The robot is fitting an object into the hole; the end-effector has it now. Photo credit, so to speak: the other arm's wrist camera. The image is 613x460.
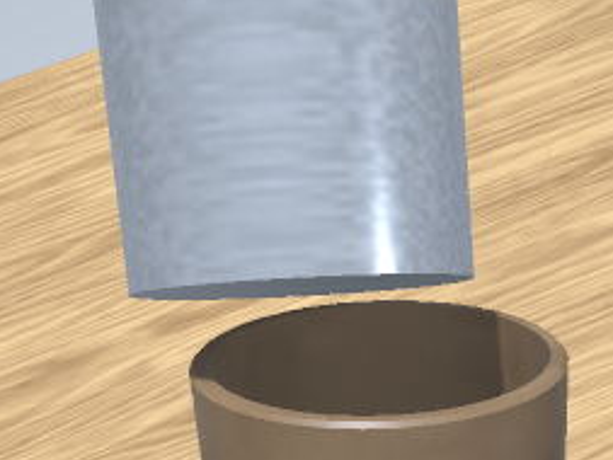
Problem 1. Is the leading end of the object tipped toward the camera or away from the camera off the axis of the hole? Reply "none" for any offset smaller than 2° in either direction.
Toward
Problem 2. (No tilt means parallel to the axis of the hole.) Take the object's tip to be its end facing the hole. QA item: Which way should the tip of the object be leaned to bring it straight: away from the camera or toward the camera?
The tip should be leaned 18° away from the camera.
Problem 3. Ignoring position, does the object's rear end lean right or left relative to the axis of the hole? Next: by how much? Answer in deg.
Left, 1°
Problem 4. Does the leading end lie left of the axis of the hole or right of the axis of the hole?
Left
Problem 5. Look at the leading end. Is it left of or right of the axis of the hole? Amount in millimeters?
Left, 5.8 mm
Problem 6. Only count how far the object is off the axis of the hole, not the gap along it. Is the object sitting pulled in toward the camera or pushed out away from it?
Pushed out away from the camera, 2.1 mm.
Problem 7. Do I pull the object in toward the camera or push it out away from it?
Pull it in toward the camera, 2.1 mm.
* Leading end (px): (305, 287)
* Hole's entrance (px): (380, 352)
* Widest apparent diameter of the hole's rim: 342 px
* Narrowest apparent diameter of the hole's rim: 112 px
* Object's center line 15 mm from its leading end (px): (287, 92)
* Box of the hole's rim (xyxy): [207, 304, 550, 415]
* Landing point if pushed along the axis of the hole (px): (310, 347)
